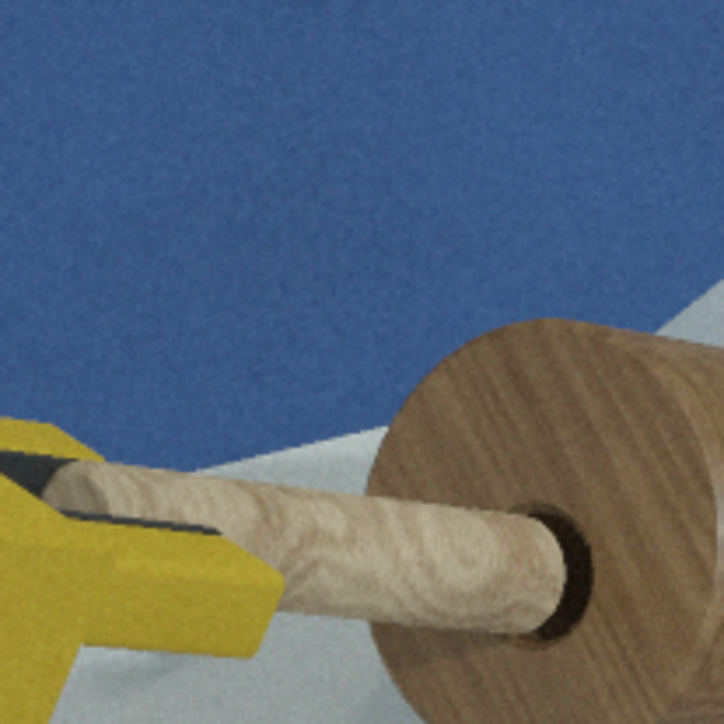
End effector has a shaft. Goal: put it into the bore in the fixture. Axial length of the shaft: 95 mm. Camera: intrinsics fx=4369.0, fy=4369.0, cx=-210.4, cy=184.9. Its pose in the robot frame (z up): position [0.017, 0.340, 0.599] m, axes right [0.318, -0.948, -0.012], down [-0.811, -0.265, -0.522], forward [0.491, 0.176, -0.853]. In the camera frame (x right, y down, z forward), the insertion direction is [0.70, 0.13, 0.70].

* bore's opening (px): (532, 576)
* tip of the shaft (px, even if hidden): (522, 575)
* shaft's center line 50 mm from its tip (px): (297, 550)
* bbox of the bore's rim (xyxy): [479, 511, 586, 641]
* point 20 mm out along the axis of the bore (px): (446, 566)
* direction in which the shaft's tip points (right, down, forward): [0.70, 0.13, 0.70]
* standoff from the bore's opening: 2.3 mm
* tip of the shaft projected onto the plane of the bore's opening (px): (532, 576)

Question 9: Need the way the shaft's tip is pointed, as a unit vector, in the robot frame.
[0.46, -0.58, -0.67]

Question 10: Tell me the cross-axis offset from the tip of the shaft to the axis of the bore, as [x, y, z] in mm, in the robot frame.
[0.0, 0.0, 0.0]

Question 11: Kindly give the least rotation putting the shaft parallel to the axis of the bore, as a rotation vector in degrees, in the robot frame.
[0, 0, 0]

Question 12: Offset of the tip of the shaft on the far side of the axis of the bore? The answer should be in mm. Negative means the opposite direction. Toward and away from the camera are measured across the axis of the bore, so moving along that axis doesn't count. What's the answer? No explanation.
0.0

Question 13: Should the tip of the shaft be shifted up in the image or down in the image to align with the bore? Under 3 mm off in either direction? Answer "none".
none
